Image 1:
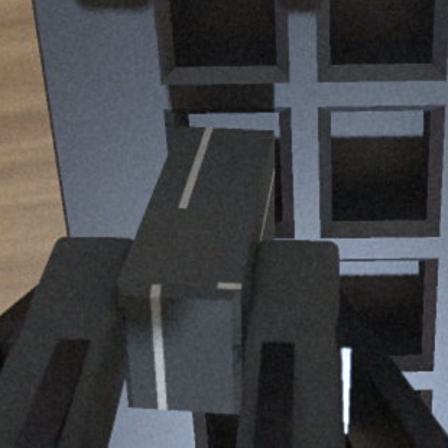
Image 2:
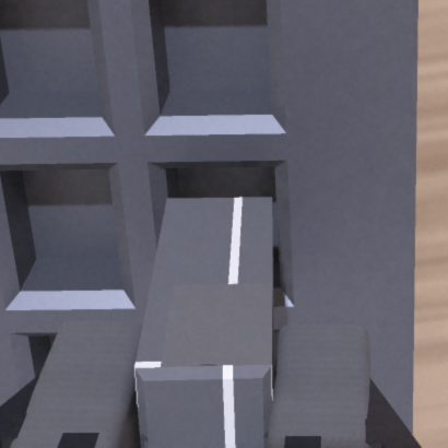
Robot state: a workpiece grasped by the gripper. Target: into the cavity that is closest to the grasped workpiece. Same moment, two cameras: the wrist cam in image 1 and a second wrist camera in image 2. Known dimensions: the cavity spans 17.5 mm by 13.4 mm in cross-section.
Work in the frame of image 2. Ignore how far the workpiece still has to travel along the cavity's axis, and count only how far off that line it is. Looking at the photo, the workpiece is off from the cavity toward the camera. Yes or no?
No

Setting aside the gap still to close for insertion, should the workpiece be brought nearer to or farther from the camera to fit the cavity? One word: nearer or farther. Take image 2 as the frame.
nearer

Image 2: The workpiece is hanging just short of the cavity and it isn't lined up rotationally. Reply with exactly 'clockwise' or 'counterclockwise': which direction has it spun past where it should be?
clockwise

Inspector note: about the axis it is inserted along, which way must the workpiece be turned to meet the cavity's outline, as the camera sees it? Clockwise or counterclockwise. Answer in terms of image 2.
counterclockwise

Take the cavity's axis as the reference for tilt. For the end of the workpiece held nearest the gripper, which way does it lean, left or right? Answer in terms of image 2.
right

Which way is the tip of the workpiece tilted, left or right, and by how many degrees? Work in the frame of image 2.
Left, 3 degrees
